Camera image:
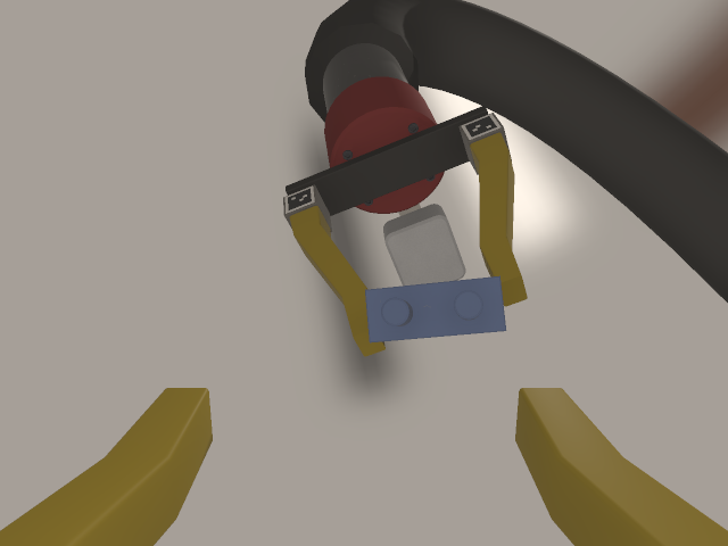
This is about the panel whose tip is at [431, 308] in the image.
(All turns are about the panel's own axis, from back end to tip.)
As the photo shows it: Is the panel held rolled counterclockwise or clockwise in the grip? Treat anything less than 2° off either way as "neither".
Clockwise

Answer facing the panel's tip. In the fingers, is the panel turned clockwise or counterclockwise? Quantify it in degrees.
Clockwise, 15°

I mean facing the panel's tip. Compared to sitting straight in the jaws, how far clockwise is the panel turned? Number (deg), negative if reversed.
15

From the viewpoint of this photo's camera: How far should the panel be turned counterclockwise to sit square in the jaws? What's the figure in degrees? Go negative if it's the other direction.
15
